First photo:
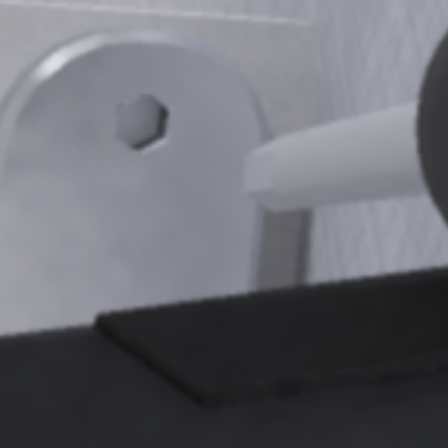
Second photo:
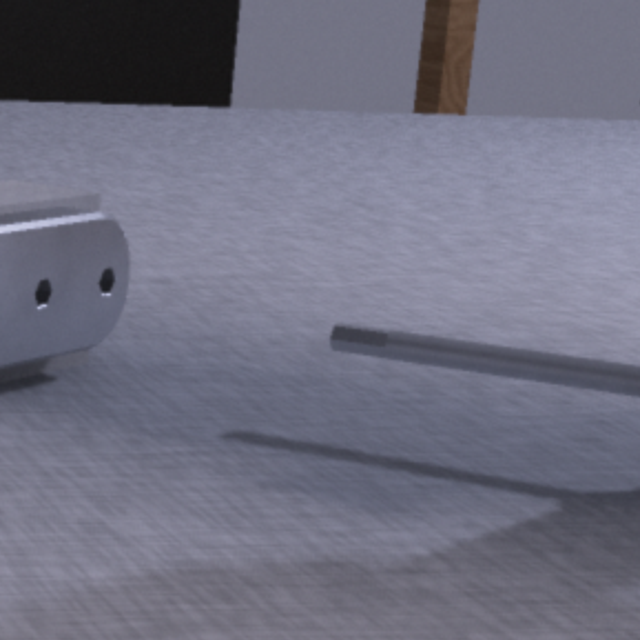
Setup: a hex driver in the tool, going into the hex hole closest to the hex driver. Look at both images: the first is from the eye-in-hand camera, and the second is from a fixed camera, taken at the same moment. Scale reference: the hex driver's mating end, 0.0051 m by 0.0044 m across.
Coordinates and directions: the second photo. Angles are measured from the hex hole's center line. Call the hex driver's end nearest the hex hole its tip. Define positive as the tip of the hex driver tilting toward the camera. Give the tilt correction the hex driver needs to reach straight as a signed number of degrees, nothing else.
-7
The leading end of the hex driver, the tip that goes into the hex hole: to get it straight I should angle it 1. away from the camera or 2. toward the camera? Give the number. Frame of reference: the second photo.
1
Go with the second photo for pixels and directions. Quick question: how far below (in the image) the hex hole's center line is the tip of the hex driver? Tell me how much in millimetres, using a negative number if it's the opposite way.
2.5
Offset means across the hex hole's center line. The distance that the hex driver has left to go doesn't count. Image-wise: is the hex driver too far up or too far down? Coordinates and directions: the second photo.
Too far down
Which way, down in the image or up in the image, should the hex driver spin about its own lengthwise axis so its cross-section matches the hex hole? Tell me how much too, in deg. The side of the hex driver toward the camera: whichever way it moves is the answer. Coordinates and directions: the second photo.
1 degree up
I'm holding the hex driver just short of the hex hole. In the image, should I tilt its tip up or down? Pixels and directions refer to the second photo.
Up
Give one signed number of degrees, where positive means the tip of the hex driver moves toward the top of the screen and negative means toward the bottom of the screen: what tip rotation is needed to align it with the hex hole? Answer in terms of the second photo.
2
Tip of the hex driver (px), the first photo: (273, 174)
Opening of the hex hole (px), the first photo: (142, 122)
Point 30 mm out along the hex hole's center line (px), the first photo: (197, 151)
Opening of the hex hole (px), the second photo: (107, 281)
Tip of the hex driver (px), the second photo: (334, 336)
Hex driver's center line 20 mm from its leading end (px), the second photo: (447, 353)
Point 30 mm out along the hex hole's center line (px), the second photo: (248, 306)
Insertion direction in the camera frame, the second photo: [-0.76, -0.20, 0.62]
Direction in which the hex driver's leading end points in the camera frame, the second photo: [-0.84, -0.17, 0.52]
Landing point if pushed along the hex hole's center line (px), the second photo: (106, 295)
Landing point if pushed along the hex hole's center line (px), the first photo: (170, 123)
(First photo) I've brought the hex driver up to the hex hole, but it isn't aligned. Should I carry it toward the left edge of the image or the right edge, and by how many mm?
The left edge, 2.6 mm
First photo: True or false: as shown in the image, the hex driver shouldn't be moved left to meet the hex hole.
False
